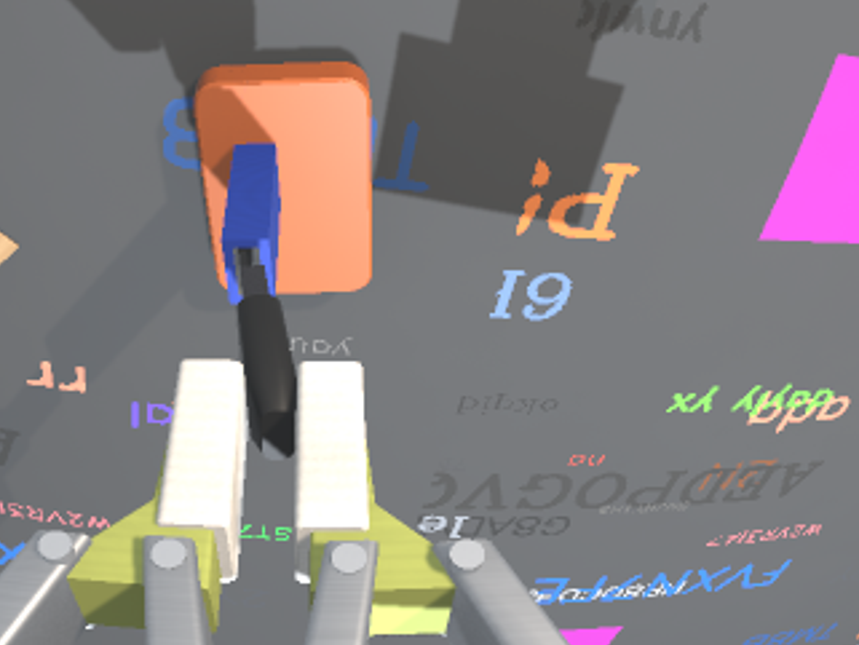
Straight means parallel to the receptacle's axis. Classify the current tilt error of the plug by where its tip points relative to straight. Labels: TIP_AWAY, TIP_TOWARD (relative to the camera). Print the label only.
TIP_AWAY
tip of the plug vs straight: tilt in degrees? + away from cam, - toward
+6.5°
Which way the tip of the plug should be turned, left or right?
It should be turned to the right.
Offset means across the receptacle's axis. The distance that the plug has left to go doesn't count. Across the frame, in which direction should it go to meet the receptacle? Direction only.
left
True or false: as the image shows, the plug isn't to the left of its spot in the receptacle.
True
